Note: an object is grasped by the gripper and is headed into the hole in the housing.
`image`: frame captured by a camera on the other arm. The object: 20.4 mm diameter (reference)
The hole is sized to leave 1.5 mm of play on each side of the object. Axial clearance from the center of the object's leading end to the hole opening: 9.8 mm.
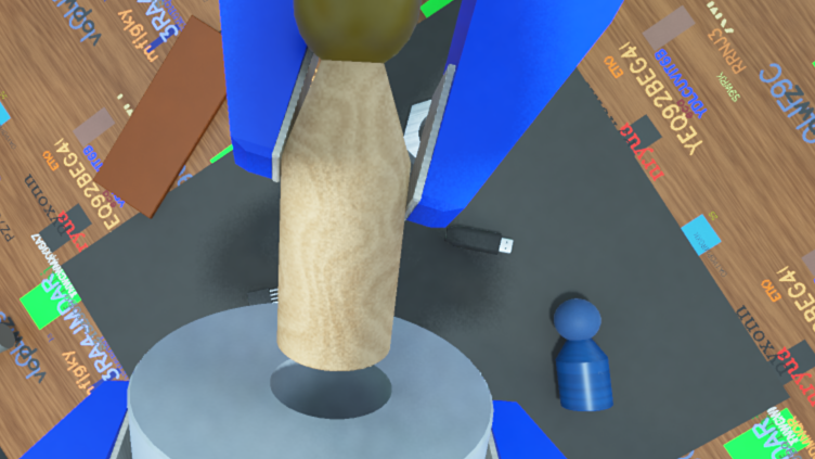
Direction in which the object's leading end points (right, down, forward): [-0.05, 0.92, 0.38]
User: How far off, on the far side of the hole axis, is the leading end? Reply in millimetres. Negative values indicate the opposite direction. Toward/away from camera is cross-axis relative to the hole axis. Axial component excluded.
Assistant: -2.4
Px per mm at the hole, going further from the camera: 2.8
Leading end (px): (333, 343)
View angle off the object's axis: 62 degrees
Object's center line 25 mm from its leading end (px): (342, 208)
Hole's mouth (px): (330, 382)
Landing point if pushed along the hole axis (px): (330, 389)
